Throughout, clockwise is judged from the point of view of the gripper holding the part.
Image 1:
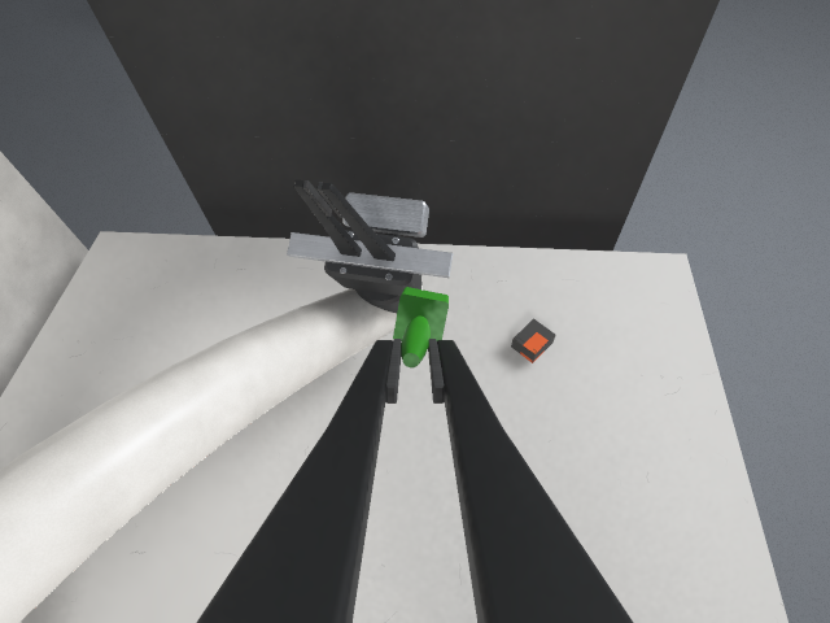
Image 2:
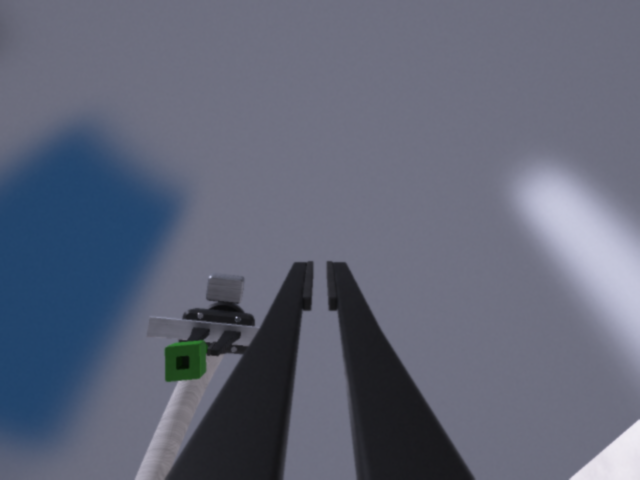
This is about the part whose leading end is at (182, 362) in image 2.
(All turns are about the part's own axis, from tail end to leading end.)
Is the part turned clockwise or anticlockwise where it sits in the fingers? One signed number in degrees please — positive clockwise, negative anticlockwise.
10.4
